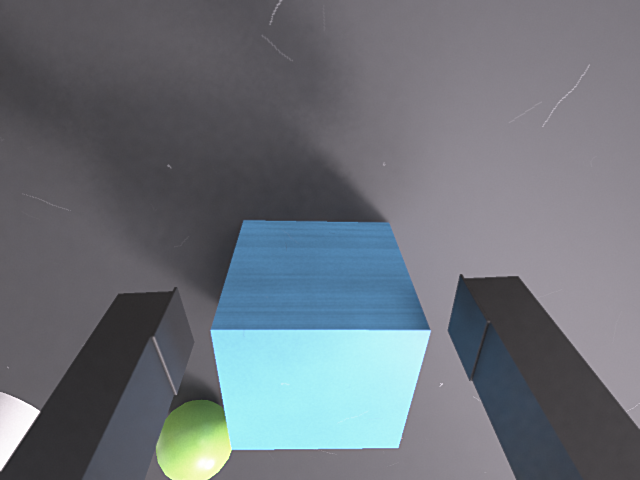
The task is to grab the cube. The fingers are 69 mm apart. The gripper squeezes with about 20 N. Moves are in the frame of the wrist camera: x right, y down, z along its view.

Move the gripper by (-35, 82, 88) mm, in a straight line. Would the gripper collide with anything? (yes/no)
yes

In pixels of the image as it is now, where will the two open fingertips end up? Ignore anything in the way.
(180, 442) and (318, 435)
